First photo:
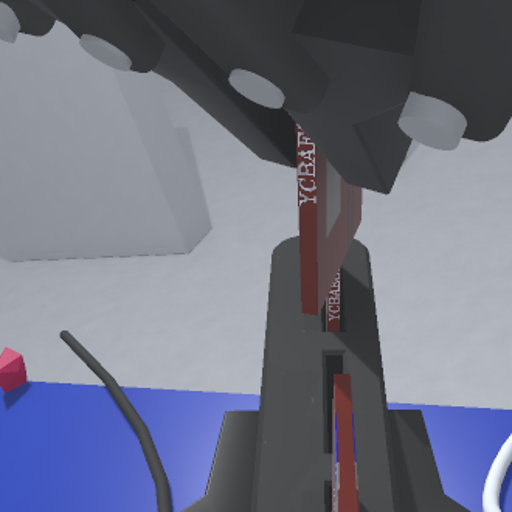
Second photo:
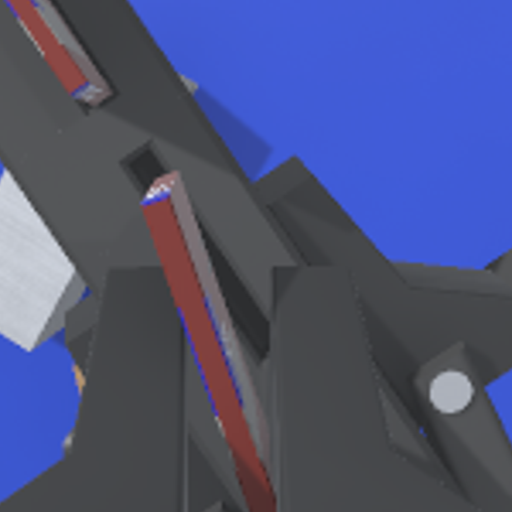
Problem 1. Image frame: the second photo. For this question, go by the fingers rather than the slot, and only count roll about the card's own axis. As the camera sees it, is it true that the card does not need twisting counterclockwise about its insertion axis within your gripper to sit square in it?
Yes
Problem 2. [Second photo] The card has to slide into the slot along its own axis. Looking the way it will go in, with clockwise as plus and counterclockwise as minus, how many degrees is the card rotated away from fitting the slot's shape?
+15°
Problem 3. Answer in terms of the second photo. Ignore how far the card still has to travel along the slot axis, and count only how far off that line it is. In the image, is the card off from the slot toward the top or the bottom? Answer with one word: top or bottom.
bottom
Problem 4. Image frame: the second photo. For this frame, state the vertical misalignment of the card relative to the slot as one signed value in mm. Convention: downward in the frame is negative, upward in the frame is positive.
-3 mm
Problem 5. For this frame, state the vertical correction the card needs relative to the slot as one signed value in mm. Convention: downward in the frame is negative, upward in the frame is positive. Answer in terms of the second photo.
+3 mm
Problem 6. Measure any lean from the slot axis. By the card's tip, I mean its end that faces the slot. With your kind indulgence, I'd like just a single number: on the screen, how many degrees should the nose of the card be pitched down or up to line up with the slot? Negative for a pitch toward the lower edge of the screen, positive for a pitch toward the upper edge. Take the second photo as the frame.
-3°
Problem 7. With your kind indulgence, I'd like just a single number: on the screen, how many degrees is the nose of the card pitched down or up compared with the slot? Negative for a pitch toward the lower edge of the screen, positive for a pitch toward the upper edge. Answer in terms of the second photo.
+3°
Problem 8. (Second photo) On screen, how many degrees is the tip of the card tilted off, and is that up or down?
3°, up
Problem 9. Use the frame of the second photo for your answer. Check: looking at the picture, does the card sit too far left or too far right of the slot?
Too far right
